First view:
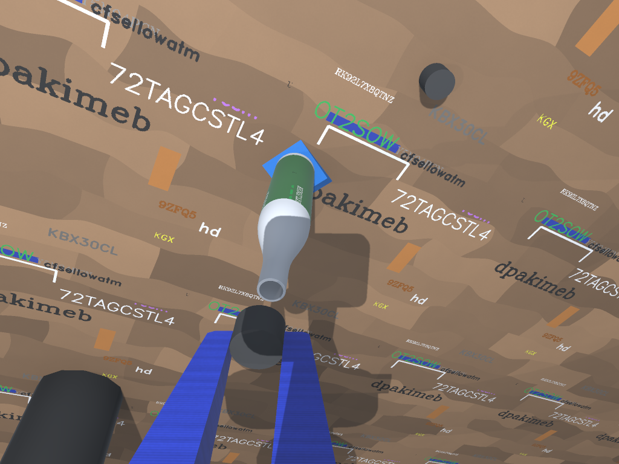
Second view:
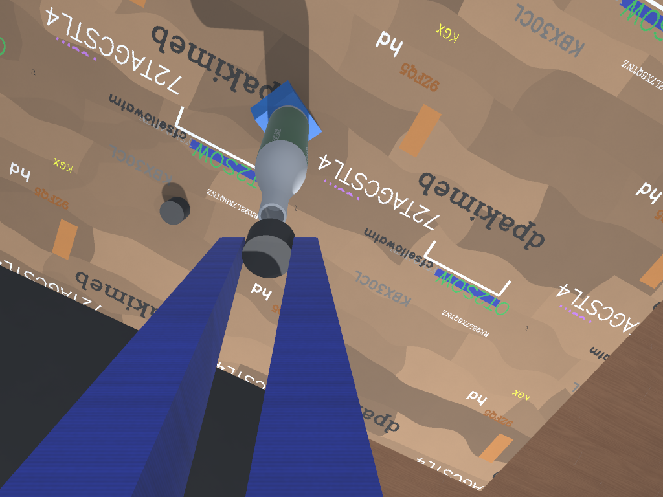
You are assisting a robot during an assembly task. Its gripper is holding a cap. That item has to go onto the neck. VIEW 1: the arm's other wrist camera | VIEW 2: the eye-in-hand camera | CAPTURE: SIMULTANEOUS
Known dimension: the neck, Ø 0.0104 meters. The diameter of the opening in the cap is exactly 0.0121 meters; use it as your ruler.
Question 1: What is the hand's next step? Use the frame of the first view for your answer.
Shift the cap 0.001 m to the right. Then guide it straight on.
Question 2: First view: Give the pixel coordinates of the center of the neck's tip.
[271, 290]
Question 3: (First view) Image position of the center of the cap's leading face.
[260, 324]
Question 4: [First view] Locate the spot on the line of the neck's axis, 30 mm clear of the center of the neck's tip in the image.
[258, 353]
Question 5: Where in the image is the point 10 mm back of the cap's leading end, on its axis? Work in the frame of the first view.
[256, 347]
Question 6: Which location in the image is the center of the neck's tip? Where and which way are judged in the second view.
[272, 216]
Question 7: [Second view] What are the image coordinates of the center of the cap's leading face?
[271, 239]
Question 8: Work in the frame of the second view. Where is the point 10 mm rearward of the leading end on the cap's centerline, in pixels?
[268, 255]
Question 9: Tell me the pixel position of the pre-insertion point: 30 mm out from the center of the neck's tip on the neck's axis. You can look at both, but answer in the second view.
[264, 261]
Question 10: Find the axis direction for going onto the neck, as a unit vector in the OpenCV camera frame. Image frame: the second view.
[-0.03, -0.52, 0.85]
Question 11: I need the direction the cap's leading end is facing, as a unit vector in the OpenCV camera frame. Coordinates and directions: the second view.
[0.00, -0.52, 0.85]
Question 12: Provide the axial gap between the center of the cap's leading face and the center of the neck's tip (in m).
0.017
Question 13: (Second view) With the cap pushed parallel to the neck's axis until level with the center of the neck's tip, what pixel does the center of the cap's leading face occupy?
[275, 215]
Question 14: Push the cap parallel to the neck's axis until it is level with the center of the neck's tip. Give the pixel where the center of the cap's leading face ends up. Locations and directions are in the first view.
[267, 291]
